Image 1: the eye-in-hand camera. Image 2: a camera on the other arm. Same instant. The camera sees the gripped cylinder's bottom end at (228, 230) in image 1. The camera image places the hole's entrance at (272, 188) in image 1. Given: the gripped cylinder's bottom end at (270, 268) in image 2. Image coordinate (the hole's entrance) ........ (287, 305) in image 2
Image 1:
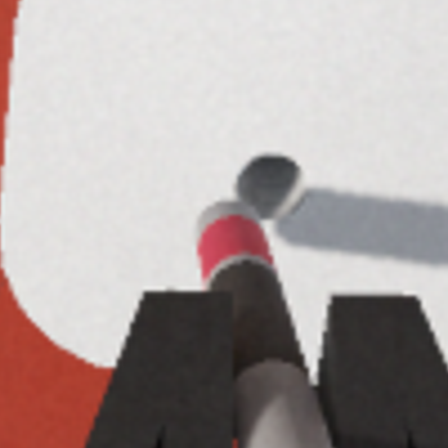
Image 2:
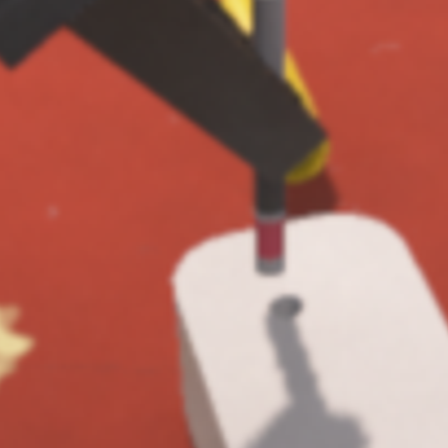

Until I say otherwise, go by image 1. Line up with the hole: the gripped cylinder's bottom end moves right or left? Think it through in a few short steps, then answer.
Tip at (228, 230), hole at (272, 188)
Gap along the axis ≈ 4.7 mm
Pushed straight in, it lands at (224, 205)
Its miss has a component of 50.4 px left
Scale that way ≈ 14.79 px/mm
Offset = 50.4 / 14.79 = 3.4 mm
Answer: right
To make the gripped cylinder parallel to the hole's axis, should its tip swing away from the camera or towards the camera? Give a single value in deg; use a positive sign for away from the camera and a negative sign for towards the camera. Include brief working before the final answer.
If it were straight, the gripped cylinder would be seen about 21° from end-on
It's seen about 21° from end-on
Its tail end leans 21 - 21 = 0°
Answer: 0
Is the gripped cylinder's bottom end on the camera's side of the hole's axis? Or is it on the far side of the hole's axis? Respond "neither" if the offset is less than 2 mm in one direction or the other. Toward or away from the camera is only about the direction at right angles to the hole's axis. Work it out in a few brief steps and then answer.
Image 1: tip at (228, 230), hole at (272, 188)
Image 2: tip at (270, 268), hole at (287, 305)
Let g be the gap along the axis, d the offset away from image 1's camera, and s the offset to the right in image 1
s ≈ -3.4 mm
In image 1 it looks 2.0 mm out along the axis: 0.35 g + 0.94 d + 0.04 s = 2.0
In image 2 it looks 5.3 mm out along the axis: 0.76 g - 0.33 d - 0.56 s = 5.3
Solving: g = 4.7 mm, d = 0.5 mm
Answer: neither
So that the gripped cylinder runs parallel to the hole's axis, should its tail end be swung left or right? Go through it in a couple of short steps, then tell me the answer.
Tip at (228, 230)
20 mm back along its center line: (260, 357)
If it were straight, that would be at (247, 364)
The difference has a component of 14.2 px right
At about 18.52 px/mm, that's 14.2 / 18.52 = 0.8 mm
Its tail end leans asin(0.8 / 20) = 2° that way, so its tip points left
Answer: left
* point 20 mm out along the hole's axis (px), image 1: (300, 308)
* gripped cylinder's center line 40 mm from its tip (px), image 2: (268, 35)
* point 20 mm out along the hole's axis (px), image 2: (282, 193)
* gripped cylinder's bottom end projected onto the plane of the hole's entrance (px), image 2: (271, 294)
